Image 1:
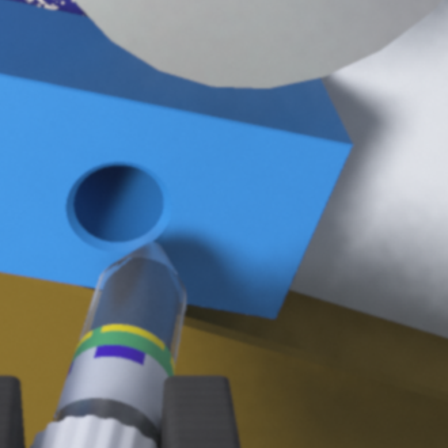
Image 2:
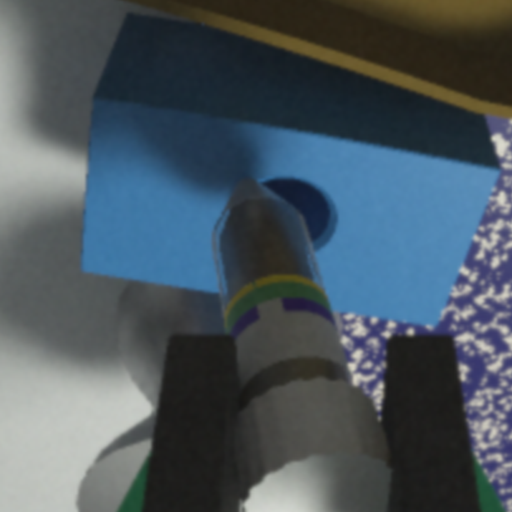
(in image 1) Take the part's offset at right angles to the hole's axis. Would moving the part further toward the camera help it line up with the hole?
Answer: Yes
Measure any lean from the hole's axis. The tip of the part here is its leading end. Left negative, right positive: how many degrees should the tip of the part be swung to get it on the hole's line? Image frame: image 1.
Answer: -11°
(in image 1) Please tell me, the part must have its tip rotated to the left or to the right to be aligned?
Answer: To the left.
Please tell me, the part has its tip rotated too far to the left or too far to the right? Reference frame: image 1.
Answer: Too far to the right.
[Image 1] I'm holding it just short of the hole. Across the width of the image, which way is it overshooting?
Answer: To the right.
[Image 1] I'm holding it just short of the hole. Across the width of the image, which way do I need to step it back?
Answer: To the left.
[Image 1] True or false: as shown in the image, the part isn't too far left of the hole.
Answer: True
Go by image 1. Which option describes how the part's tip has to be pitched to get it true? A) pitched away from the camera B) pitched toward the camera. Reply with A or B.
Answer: B
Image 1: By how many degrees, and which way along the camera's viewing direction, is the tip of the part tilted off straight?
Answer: 2° away from the camera
